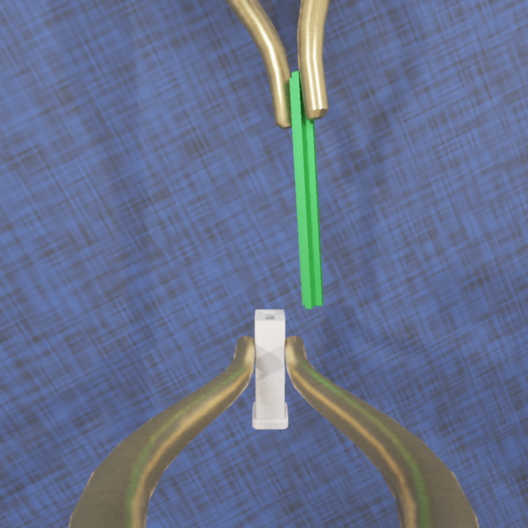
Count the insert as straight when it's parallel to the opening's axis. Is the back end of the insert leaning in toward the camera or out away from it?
away
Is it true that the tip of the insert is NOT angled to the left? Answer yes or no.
yes
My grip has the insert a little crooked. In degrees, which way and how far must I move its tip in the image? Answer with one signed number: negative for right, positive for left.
4.2°
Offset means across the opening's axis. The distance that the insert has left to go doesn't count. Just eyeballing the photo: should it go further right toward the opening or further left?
It should go further left.
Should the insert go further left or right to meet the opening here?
left
